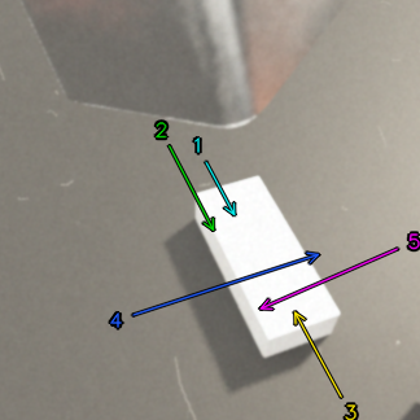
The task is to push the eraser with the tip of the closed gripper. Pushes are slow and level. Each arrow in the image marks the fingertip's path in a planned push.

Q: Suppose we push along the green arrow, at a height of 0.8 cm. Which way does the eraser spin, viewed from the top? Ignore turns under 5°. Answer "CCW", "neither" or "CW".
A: CCW
